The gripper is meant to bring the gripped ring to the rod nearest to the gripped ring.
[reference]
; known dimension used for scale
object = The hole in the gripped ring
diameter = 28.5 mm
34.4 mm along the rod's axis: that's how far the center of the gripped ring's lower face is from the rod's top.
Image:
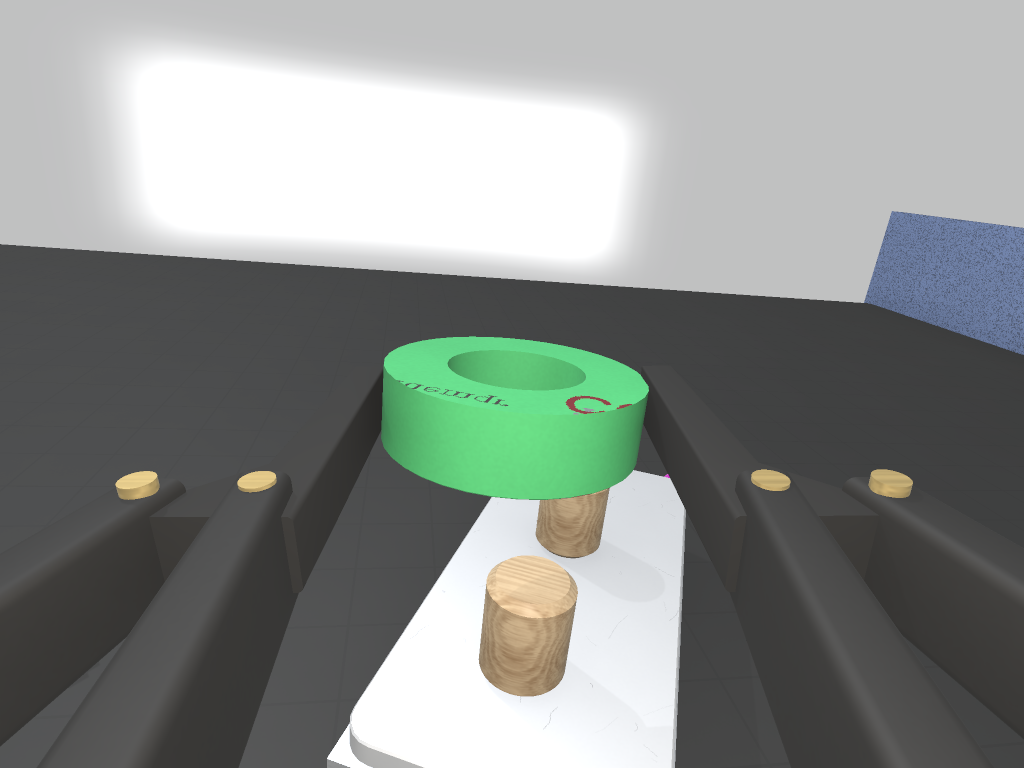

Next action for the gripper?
Swing the gripped ring's tail end 3° closer to the camera, pivoting on its leading end. Move the gripped ring 8.8 mm right. Then guide it straight on.
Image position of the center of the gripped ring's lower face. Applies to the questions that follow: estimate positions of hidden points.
(509, 439)
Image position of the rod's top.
(533, 578)
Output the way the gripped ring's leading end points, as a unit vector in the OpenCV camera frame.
[-0.10, 0.95, 0.30]
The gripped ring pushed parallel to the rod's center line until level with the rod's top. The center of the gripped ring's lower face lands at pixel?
(495, 572)
